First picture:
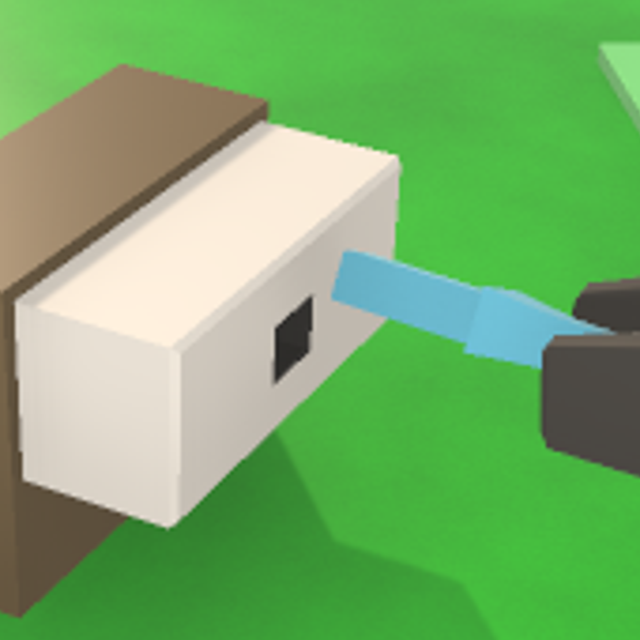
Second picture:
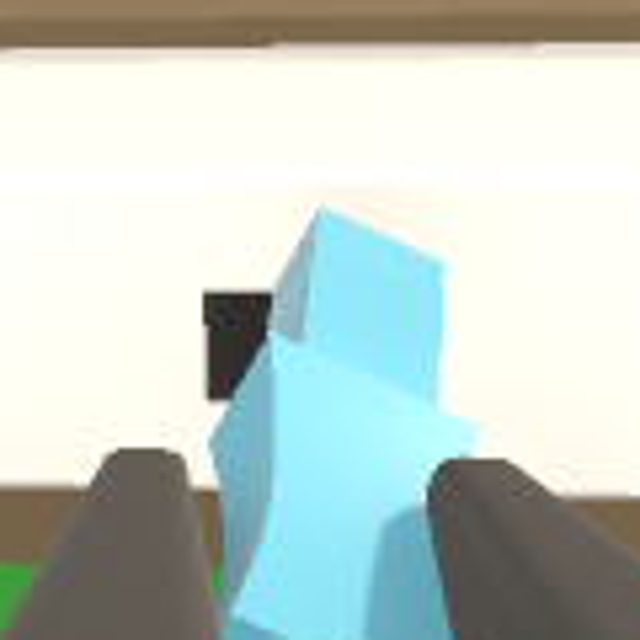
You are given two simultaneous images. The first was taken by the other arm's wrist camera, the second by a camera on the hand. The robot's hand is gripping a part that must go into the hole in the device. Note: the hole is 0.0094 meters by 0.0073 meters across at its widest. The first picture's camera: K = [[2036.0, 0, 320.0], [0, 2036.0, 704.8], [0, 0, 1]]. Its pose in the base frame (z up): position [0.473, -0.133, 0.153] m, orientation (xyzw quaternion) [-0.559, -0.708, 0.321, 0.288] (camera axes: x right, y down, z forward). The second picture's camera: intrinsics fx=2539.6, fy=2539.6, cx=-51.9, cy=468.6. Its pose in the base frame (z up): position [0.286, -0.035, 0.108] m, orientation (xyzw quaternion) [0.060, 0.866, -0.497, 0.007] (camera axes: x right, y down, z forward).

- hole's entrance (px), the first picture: [293, 339]
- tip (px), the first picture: [349, 275]
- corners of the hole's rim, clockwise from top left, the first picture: [276, 328], [311, 296], [309, 349], [274, 381]
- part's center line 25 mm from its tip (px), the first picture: [538, 336]
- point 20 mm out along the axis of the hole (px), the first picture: [442, 382]
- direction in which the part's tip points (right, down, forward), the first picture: [-0.88, -0.35, 0.32]
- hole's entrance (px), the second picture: [284, 347]
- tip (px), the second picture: [358, 271]
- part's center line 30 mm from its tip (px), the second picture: [333, 550]
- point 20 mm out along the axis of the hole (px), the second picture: [269, 511]
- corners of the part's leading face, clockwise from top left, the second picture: [322, 206], [440, 260], [394, 334], [279, 282]
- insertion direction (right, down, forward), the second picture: [0.15, -0.51, 0.85]
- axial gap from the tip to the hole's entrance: 5 mm
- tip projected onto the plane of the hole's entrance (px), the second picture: [360, 236]
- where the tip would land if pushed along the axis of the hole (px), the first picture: [313, 265]

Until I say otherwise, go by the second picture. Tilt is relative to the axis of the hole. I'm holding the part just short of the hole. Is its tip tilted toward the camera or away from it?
Toward the camera.

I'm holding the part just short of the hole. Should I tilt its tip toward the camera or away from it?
Away from the camera.

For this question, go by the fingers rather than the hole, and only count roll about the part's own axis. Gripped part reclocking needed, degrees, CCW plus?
+21°

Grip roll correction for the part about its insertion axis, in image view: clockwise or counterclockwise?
counterclockwise

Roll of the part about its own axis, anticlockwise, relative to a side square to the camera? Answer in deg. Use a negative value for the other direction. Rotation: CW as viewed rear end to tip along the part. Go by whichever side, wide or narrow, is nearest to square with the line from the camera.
-22

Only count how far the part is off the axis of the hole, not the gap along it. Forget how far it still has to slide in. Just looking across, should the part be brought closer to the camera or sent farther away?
farther away

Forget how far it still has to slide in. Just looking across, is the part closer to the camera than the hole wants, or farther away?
closer

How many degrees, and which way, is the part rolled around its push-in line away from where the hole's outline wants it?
26° clockwise.

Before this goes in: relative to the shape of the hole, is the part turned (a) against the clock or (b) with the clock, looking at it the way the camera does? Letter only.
b

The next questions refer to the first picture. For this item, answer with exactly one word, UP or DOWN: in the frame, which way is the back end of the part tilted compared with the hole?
DOWN
